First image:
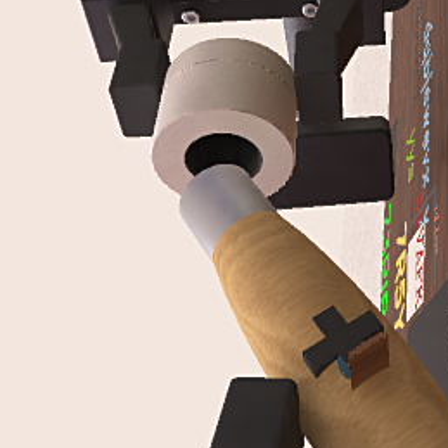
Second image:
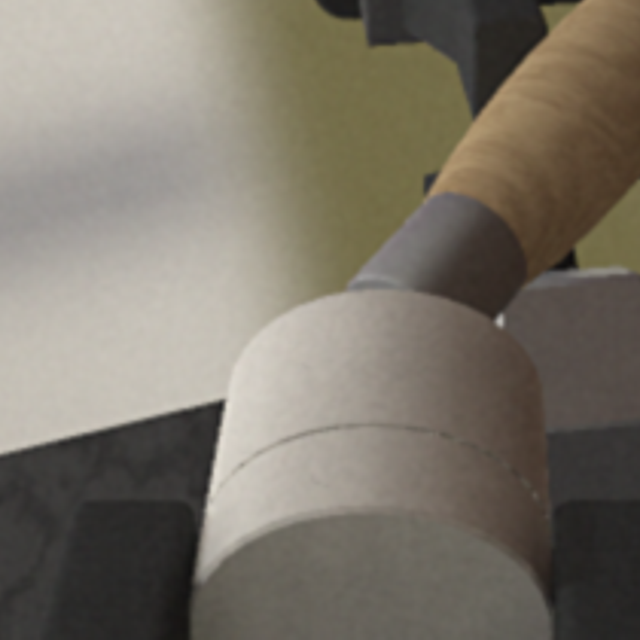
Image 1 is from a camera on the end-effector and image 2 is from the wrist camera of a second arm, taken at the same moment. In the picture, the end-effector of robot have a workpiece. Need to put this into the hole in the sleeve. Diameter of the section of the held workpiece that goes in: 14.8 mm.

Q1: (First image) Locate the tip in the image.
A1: [213, 193]
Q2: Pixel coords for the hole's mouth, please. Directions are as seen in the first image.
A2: [223, 160]
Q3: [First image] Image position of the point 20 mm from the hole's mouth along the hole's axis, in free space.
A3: [214, 233]
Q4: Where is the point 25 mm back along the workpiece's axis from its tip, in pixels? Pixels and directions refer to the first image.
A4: [274, 276]
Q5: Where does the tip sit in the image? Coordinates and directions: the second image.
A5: [397, 333]
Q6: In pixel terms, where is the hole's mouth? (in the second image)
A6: [387, 403]
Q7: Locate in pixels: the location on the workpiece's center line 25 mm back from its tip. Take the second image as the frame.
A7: [513, 198]
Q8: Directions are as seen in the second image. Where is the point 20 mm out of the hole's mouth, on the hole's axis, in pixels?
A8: [396, 256]
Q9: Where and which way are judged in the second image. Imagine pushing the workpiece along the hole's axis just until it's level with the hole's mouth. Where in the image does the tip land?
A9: [390, 445]
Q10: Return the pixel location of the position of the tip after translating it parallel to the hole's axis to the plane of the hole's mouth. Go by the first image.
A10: [220, 140]
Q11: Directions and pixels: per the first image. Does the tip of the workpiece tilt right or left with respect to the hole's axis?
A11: left
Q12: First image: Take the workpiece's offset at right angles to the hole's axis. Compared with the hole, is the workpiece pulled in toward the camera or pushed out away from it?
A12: Pulled in
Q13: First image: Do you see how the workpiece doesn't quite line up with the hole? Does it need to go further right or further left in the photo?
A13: It needs to go further right.
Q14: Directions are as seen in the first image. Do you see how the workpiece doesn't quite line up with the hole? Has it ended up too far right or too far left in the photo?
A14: It's ended up too far left.
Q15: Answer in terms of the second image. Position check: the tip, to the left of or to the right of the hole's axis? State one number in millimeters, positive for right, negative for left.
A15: 0.6
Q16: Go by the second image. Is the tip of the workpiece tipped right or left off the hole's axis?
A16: left
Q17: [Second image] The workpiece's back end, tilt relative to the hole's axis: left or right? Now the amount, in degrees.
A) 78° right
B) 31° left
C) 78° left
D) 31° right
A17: D
